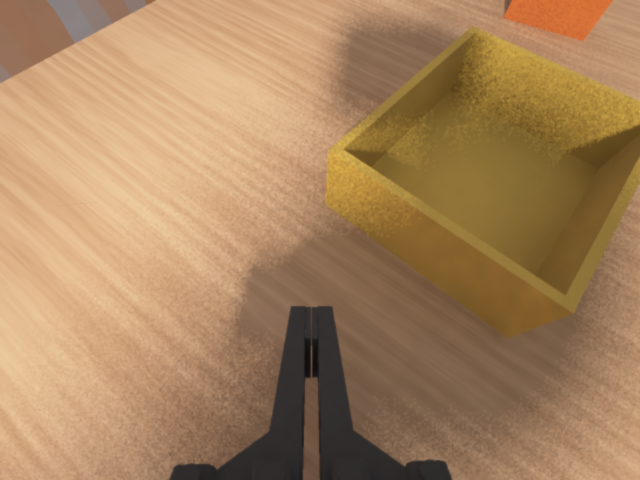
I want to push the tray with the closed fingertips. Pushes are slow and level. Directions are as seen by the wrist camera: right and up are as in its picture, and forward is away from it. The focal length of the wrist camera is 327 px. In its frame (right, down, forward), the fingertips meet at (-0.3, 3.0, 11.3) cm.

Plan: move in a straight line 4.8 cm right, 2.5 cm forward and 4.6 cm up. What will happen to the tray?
It slides along with almost no turn.
